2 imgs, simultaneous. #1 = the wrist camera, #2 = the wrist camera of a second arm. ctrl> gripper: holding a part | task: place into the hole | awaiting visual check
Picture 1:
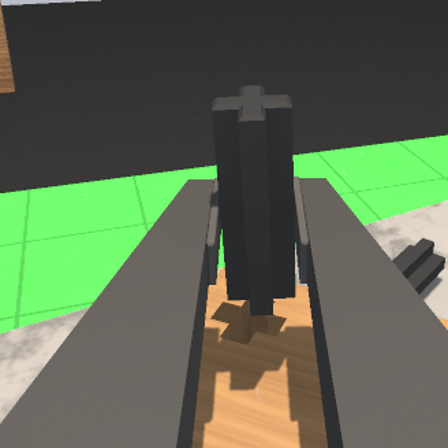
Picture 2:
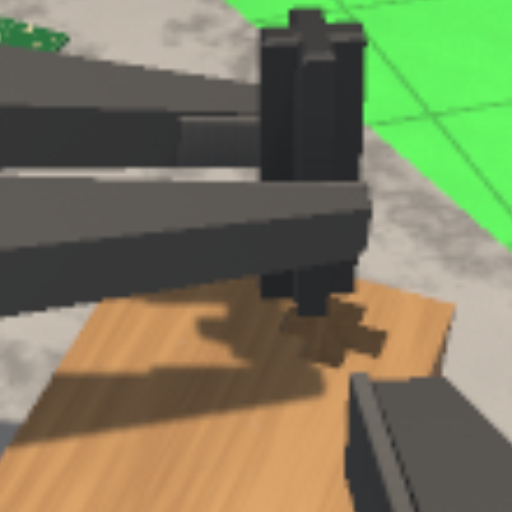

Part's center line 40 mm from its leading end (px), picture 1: [253, 141]
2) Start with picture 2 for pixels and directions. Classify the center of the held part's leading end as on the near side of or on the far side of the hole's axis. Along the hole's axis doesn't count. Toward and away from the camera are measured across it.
Near side
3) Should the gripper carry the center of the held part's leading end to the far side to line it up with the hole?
Yes
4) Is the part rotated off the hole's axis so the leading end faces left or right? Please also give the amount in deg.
Right, 5°
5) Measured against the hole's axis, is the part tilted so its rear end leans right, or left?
Left
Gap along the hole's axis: 11.9 mm
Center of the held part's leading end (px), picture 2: [306, 290]
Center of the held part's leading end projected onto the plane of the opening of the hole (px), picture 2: [299, 344]
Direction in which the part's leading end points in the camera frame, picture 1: [0.03, 0.88, 0.46]
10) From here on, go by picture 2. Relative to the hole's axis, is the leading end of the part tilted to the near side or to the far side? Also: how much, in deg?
Near side, 1°
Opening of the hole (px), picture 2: [333, 331]
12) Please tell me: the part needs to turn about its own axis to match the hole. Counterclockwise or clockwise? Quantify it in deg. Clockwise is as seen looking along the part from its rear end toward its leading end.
Clockwise, 24°
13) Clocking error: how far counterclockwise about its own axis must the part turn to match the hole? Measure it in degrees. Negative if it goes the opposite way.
-24
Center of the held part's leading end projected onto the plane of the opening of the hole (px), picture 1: [262, 335]
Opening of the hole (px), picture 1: [248, 318]
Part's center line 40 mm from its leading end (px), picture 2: [311, 83]
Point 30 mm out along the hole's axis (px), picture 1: [246, 212]
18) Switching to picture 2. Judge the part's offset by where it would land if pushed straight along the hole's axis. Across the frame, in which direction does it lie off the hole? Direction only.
left
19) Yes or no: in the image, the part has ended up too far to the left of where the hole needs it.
Yes
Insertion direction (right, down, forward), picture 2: [-0.04, 0.77, 0.63]
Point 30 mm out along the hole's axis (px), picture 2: [355, 191]
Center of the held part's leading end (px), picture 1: [261, 294]
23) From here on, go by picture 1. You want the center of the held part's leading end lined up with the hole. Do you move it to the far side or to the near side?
Far side
